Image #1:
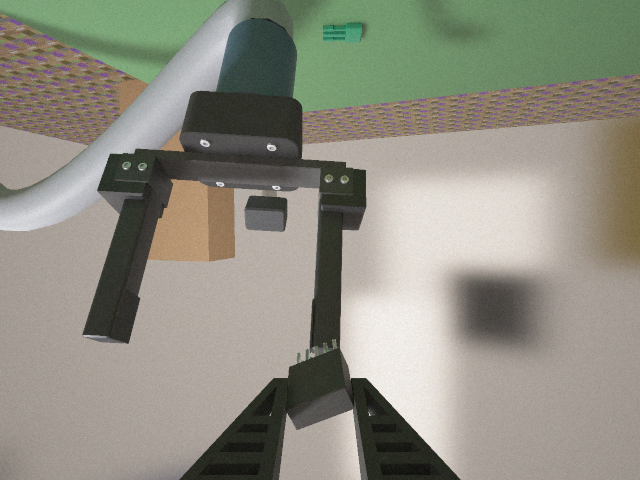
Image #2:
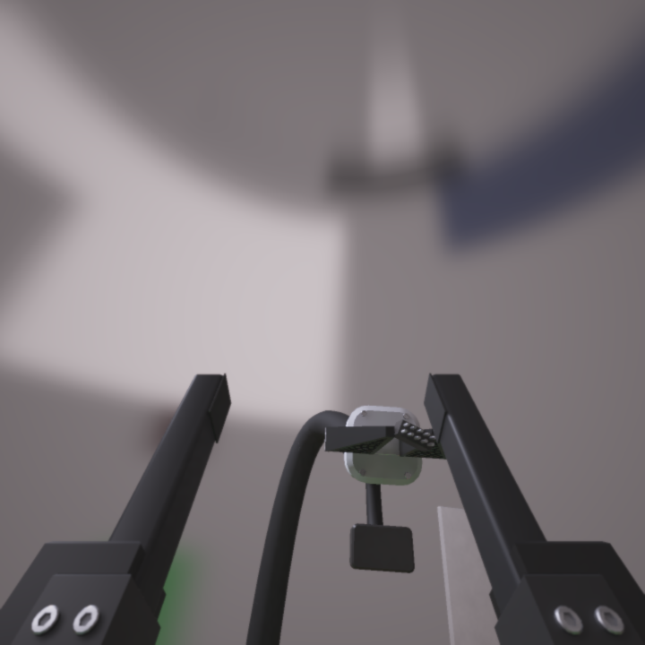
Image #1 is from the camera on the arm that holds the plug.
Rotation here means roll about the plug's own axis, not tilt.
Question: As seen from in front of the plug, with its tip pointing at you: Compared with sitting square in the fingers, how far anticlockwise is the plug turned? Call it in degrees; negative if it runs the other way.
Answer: -22.8

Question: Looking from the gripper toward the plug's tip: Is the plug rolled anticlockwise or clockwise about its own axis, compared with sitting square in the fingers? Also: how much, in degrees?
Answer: anticlockwise, 22.8 degrees

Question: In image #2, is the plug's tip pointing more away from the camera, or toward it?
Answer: toward

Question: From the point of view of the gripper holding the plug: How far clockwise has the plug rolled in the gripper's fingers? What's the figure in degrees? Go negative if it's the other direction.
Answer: -22.8

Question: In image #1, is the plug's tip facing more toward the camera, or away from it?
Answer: away

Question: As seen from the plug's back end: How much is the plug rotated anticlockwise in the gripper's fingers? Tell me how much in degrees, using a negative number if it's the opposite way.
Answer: 22.8
